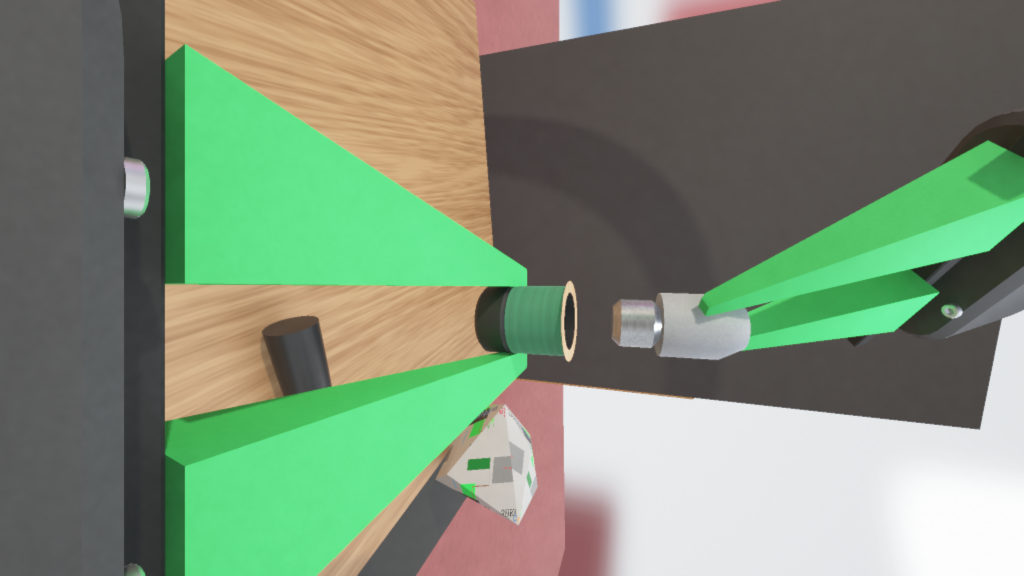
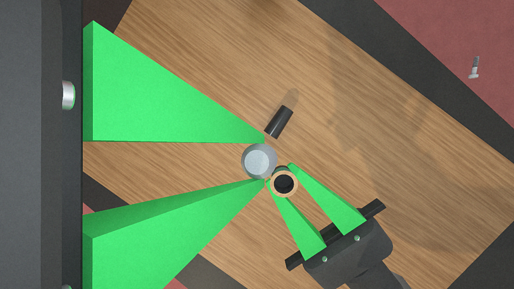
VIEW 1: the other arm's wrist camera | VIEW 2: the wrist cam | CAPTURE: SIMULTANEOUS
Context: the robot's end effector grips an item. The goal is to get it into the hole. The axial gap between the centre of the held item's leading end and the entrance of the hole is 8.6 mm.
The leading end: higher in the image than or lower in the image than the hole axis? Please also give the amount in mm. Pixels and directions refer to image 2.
higher, 21.7 mm
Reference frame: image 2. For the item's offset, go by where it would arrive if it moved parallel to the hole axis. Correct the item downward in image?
Yes
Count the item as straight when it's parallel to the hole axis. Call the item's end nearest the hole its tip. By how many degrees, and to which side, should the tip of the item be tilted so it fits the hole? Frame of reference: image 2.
3.7° to the left
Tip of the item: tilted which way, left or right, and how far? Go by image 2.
3.7° to the right
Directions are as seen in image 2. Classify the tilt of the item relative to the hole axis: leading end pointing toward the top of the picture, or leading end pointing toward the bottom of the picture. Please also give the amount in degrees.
down, 7.4 degrees
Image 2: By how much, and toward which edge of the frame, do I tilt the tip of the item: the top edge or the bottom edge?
7.4° toward the top edge
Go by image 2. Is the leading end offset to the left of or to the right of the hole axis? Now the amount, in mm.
left, 14.6 mm
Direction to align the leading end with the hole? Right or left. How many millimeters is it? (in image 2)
right, 14.6 mm
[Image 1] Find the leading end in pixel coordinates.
(612, 322)
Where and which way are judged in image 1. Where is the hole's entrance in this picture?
(569, 320)
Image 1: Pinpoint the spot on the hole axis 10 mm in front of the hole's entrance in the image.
(608, 322)
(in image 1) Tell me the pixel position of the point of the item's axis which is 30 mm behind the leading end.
(713, 326)
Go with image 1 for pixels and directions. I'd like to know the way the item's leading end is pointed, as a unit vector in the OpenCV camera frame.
[-0.98, -0.03, 0.20]
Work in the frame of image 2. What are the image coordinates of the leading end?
(264, 157)
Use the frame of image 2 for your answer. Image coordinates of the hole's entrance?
(283, 184)
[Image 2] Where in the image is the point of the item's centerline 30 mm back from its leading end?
(258, 161)
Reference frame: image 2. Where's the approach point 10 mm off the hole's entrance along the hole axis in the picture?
(284, 188)
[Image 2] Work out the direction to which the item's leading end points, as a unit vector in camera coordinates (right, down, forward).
[0.14, 0.00, 0.99]
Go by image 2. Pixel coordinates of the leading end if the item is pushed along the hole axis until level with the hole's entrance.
(264, 155)
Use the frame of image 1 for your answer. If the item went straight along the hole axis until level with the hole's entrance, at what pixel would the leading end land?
(585, 321)
